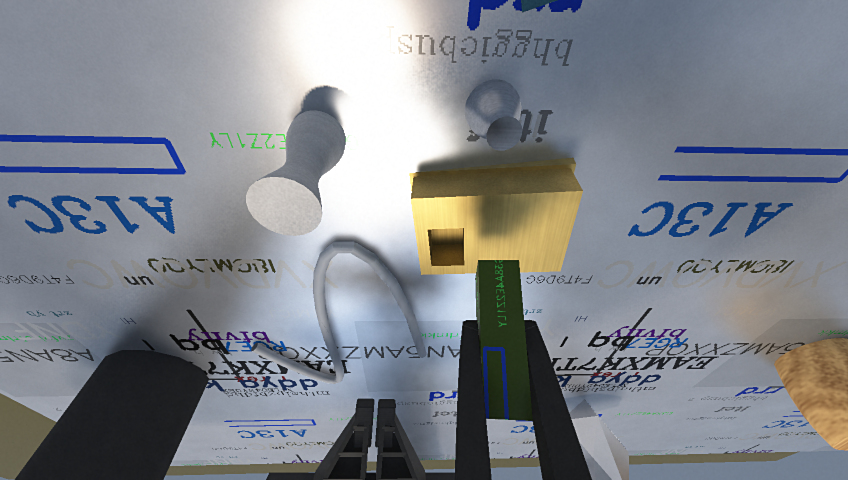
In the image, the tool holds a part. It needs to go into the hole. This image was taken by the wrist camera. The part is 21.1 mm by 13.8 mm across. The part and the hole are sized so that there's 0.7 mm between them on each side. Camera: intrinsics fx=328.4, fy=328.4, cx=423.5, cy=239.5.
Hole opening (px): (446, 248)
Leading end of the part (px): (495, 269)
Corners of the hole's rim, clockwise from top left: (427, 229), (463, 228), (464, 265), (431, 266)
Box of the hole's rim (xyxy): [427, 228, 464, 266]
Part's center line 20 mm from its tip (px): (498, 324)
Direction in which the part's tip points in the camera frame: [0.04, -0.91, 0.40]
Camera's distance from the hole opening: 14.4 cm
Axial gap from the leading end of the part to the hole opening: 20.2 mm
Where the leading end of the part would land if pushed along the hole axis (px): (489, 233)
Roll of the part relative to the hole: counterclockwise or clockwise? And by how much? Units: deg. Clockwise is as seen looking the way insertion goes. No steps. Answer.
1 deg clockwise
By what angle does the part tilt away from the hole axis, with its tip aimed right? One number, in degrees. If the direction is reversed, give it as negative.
3
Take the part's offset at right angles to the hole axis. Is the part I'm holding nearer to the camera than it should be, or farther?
It's nearer than it should be.
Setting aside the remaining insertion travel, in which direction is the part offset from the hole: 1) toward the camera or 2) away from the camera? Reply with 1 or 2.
1
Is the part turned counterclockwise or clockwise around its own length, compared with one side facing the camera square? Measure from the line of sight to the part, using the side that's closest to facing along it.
Clockwise
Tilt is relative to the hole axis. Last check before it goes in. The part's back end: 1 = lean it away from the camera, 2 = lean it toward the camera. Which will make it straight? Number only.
2
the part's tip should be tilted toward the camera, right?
no
